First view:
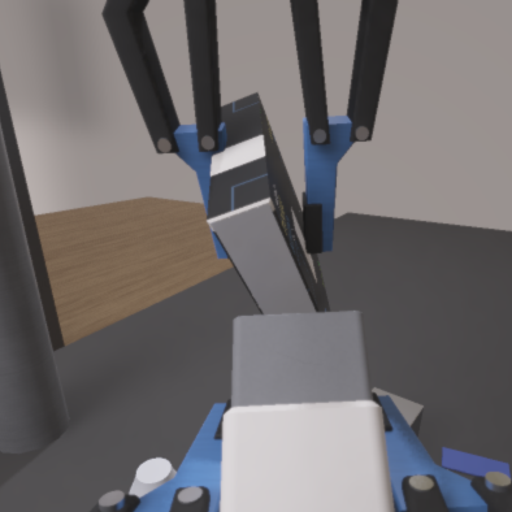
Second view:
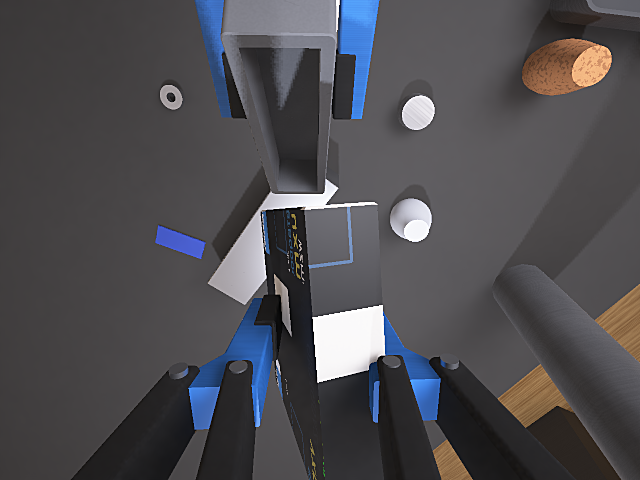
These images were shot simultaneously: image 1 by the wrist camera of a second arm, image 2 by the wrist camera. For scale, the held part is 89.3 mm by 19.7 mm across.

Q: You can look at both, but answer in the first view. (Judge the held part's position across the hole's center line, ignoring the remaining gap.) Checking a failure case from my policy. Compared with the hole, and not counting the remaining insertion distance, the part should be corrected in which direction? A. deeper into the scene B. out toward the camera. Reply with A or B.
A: B
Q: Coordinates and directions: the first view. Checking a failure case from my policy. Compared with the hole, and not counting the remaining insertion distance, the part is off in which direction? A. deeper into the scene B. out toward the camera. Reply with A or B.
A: A
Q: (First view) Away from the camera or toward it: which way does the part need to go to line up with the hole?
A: toward
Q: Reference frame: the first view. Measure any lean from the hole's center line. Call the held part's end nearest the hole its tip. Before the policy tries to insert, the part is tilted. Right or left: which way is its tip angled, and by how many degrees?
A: Right, 4 degrees
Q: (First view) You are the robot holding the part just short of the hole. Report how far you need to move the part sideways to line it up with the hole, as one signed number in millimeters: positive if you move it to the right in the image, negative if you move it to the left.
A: +3.1 mm
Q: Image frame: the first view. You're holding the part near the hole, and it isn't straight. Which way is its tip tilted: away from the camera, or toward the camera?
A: toward
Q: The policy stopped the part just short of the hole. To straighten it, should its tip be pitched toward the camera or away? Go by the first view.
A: Its tip should be pitched away from the camera.
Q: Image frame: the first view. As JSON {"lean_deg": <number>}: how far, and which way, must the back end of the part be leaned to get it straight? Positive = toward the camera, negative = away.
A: {"lean_deg": 21}
